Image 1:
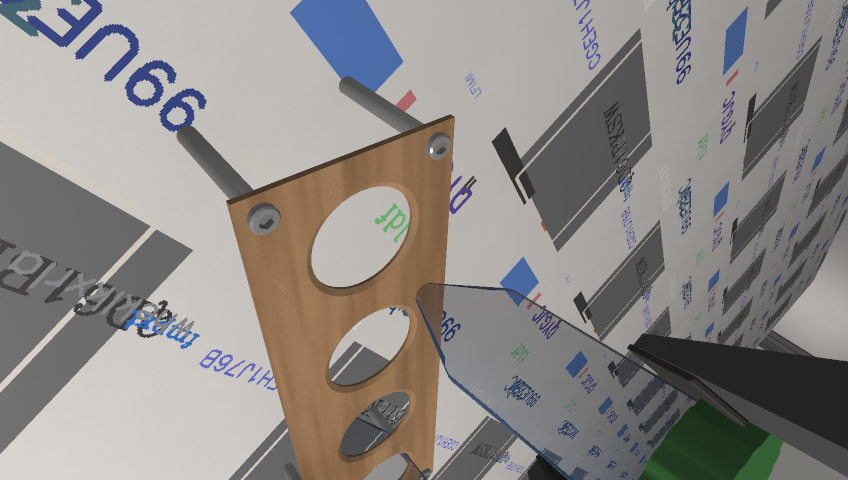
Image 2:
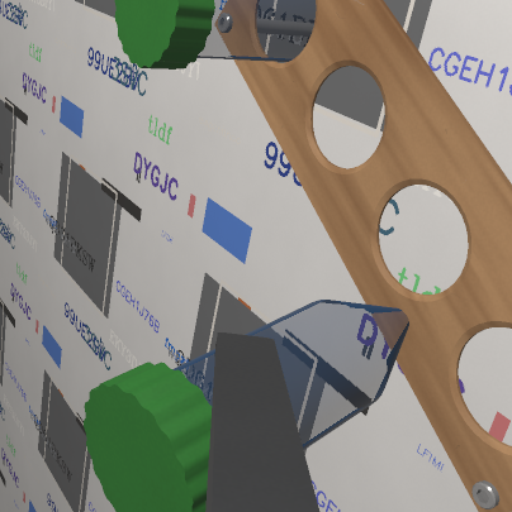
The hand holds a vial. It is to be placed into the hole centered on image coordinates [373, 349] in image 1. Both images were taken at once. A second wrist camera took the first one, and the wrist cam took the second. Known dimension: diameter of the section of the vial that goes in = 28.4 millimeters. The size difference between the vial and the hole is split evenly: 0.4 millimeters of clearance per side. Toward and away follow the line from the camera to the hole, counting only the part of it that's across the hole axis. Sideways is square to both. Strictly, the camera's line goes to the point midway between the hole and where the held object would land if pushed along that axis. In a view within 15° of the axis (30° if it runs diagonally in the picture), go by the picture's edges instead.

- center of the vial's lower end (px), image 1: (425, 294)
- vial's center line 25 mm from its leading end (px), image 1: (485, 337)
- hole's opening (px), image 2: (417, 240)
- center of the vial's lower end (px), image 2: (397, 320)
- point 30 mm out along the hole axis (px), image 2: (334, 253)
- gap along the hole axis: 2.3 mm
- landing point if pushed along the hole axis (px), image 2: (403, 319)
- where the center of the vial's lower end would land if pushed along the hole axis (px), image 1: (420, 289)

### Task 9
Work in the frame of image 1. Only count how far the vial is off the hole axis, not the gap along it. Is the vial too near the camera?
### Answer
Yes

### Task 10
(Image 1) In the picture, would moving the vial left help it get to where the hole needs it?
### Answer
Yes

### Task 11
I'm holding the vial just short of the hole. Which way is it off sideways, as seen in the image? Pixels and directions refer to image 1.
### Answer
Right.

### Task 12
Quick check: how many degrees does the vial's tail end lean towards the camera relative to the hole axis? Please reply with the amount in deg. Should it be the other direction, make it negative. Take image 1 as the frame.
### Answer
10

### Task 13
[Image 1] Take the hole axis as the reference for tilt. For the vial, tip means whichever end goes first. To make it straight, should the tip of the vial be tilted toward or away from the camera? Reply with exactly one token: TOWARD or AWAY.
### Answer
TOWARD
